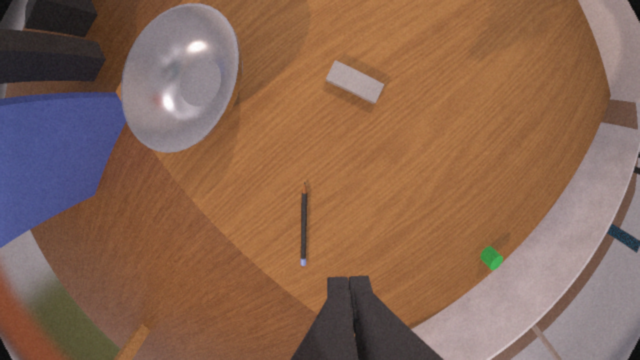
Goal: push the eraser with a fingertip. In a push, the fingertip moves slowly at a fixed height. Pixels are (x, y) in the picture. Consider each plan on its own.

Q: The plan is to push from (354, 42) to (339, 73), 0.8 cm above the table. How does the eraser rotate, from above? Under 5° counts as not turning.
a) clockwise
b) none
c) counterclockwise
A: c

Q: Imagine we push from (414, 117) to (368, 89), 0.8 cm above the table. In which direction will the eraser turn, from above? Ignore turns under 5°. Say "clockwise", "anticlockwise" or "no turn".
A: no turn

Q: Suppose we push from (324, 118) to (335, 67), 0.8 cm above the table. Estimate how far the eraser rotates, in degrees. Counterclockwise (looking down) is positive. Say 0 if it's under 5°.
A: -39

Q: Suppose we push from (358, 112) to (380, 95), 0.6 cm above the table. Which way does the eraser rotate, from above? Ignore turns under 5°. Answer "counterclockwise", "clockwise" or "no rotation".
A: counterclockwise

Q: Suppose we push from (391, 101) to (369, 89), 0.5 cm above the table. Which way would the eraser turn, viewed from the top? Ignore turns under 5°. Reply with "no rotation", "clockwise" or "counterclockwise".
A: no rotation

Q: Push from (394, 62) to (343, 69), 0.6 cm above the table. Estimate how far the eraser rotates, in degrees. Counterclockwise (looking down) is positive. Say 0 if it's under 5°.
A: 20

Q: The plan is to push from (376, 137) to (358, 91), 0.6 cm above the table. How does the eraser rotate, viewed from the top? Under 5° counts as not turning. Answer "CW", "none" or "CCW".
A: CCW

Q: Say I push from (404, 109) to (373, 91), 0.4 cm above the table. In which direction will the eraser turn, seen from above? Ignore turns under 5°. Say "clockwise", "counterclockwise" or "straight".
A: straight

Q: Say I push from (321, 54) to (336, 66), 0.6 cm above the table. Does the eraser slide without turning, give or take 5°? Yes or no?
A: Yes

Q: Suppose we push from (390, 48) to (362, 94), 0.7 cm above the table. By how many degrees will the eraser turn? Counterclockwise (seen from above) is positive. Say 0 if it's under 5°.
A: -46

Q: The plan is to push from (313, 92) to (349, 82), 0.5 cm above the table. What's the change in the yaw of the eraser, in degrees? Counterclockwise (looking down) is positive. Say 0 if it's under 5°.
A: -22

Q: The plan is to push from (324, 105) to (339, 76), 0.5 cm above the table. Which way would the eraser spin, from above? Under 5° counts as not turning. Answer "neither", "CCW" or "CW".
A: CW
